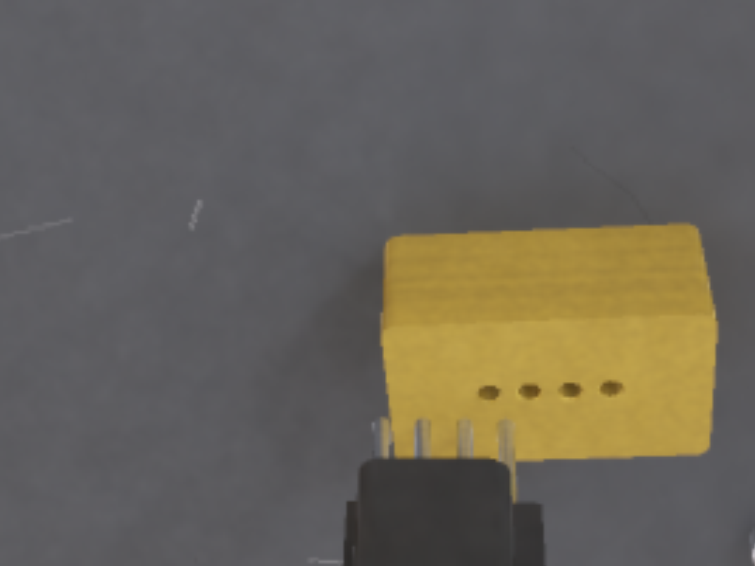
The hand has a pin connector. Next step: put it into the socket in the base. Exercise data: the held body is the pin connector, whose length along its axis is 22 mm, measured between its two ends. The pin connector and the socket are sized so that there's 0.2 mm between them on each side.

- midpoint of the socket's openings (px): (549, 392)
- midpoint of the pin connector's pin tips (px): (443, 423)
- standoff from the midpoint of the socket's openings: 2 mm
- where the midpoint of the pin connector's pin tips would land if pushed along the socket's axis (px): (443, 393)
